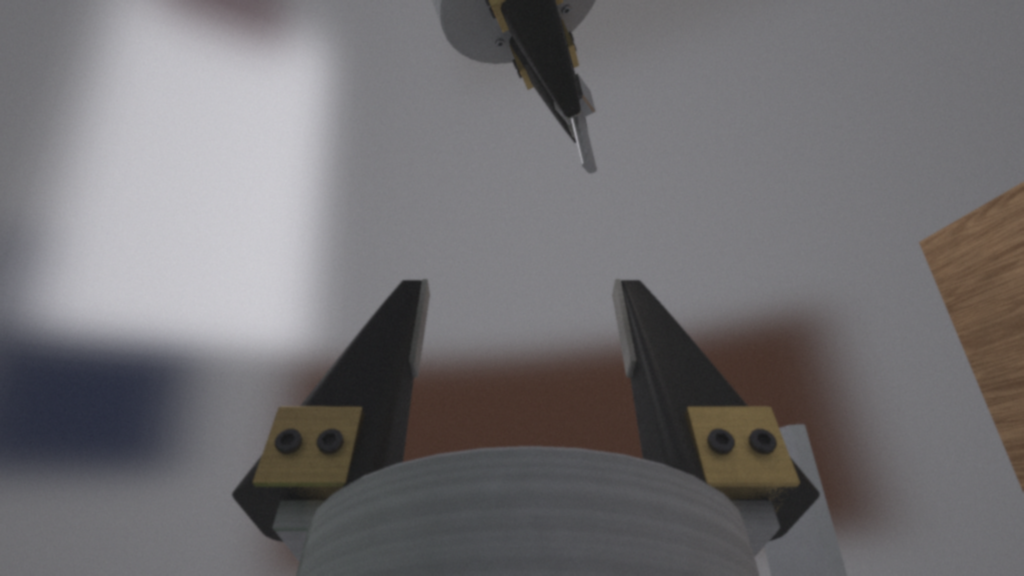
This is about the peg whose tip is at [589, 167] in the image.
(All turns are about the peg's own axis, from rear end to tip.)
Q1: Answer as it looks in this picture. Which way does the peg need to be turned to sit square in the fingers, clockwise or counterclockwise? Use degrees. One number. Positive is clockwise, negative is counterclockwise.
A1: 15
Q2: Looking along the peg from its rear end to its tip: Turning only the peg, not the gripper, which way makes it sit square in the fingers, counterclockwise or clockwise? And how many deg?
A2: counterclockwise, 15°
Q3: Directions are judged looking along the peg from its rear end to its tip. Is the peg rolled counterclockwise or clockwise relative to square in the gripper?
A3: clockwise
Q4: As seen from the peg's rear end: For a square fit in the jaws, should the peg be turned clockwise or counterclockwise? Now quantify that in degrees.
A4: counterclockwise, 15°
